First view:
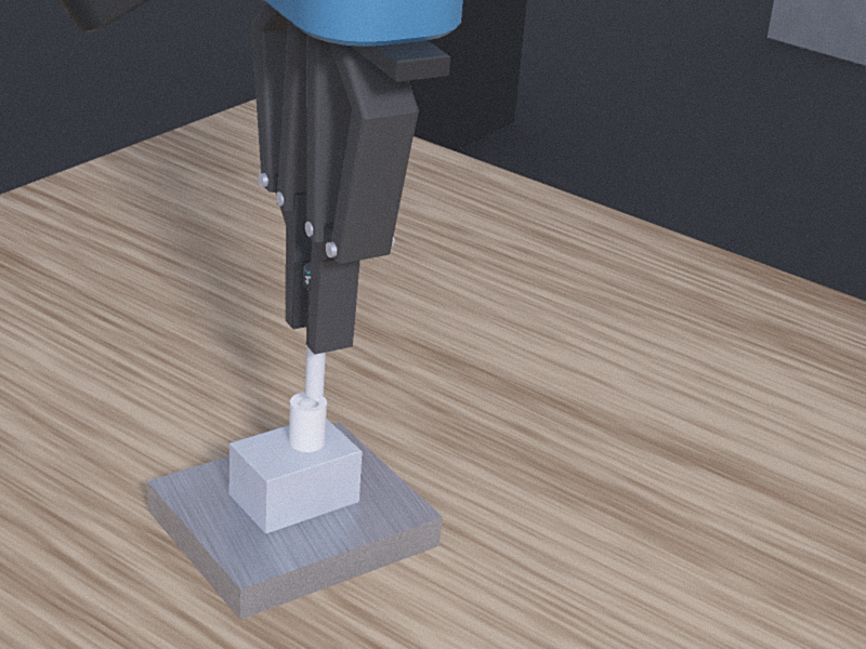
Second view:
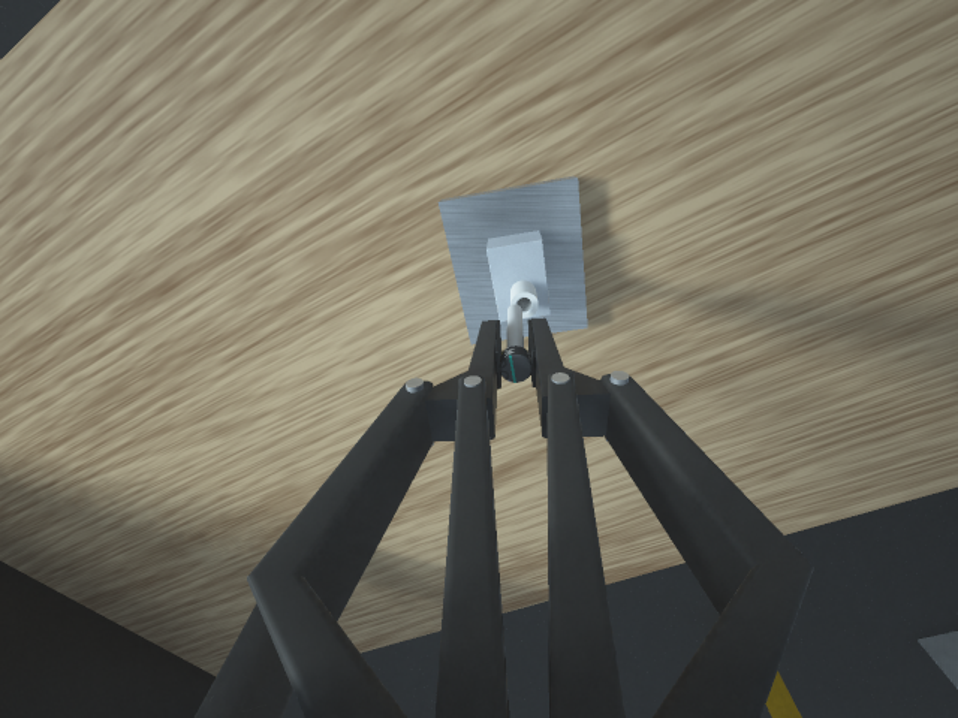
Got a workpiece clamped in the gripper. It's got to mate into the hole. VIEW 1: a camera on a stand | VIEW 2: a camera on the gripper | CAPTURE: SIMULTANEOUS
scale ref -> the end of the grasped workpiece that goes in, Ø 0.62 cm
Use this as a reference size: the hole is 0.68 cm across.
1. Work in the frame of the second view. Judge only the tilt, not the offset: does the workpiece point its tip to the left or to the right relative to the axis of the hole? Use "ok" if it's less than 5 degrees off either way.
ok
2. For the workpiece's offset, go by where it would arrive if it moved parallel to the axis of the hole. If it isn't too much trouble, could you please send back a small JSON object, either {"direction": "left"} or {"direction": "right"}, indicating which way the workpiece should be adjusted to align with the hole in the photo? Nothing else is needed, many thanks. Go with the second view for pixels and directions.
{"direction": "right"}
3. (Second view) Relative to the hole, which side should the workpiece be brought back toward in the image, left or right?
Right
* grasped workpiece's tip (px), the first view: (314, 393)
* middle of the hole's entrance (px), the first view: (308, 401)
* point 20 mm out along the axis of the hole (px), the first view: (310, 351)
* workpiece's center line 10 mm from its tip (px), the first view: (315, 367)
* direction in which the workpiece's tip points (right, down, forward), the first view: [-0.08, 0.86, 0.50]
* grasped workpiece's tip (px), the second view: (514, 311)
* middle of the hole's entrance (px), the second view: (524, 305)
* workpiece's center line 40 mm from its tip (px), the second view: (515, 357)
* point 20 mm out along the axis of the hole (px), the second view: (526, 324)
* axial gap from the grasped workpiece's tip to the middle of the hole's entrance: 6.2 mm
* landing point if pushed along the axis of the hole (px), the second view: (514, 305)
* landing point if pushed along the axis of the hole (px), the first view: (313, 408)
